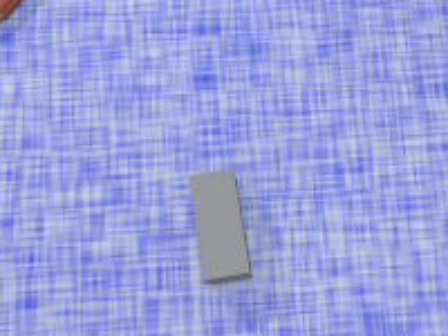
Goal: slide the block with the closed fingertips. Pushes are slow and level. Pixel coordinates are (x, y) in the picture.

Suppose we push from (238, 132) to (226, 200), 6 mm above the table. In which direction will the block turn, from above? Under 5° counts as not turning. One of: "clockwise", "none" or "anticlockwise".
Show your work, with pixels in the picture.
In the picture, it goes mostly down.
The center of mass is at (221, 227).
The push's line passes through the center of mass.
Pushing down, through the center of mass, slides it with almost no turn.
Answer: none
